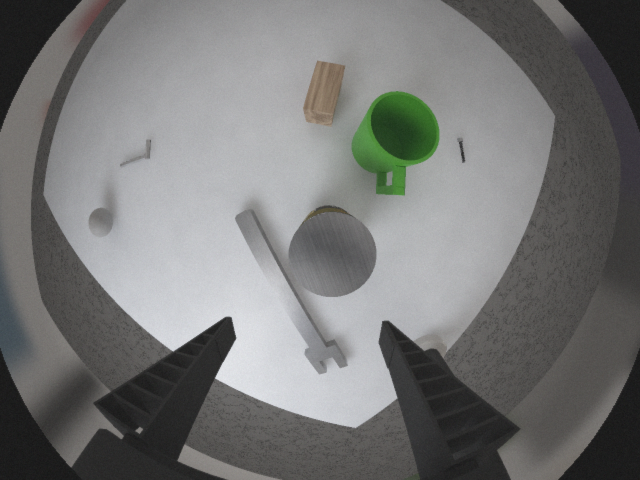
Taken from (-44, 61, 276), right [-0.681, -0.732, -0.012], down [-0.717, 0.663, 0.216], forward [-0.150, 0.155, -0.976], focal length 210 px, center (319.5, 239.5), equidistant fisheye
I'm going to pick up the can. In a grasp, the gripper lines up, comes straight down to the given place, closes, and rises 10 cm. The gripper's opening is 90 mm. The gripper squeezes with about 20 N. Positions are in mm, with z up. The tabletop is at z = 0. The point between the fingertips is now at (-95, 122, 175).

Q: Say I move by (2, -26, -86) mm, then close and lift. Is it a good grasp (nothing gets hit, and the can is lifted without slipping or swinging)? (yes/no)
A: yes

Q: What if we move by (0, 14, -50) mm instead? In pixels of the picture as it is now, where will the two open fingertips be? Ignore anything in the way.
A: (245, 302) and (352, 306)

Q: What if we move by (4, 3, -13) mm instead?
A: (233, 315) and (368, 319)

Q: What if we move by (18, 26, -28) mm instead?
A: (212, 308) and (328, 315)

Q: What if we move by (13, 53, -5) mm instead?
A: (189, 343) and (303, 359)
